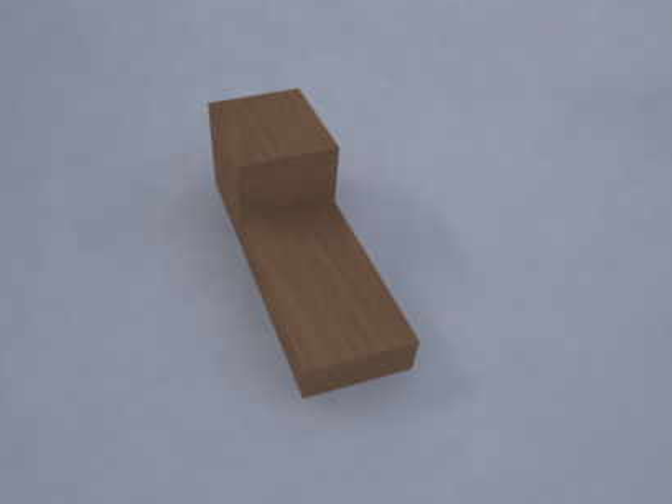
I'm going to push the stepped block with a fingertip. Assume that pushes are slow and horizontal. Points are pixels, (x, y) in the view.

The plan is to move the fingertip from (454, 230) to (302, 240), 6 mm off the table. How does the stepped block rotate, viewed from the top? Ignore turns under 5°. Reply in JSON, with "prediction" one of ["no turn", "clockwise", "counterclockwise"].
{"prediction": "clockwise"}
